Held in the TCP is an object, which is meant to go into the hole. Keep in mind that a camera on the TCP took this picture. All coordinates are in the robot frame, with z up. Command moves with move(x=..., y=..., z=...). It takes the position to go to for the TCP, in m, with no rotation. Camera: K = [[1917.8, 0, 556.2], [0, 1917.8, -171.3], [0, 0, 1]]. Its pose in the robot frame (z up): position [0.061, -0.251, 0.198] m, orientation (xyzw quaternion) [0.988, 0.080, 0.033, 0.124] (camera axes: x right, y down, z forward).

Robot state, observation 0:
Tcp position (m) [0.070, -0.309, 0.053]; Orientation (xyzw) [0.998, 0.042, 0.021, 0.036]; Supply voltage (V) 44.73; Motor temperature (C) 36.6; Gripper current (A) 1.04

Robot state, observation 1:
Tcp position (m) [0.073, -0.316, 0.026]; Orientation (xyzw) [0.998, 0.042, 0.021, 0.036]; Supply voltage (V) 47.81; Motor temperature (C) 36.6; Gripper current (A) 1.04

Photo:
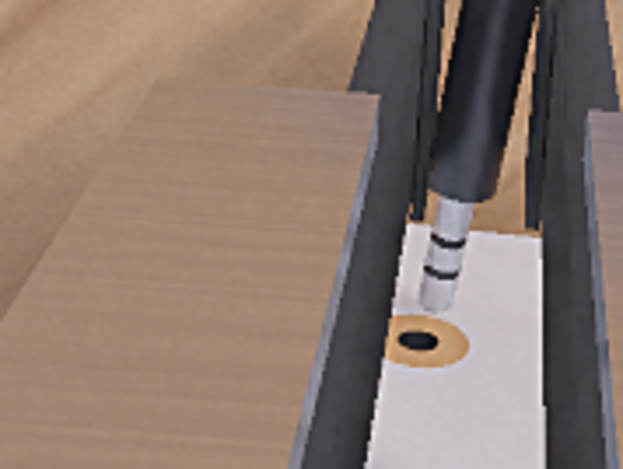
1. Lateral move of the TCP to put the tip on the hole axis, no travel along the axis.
move(x=0.072, y=-0.316, z=0.029)
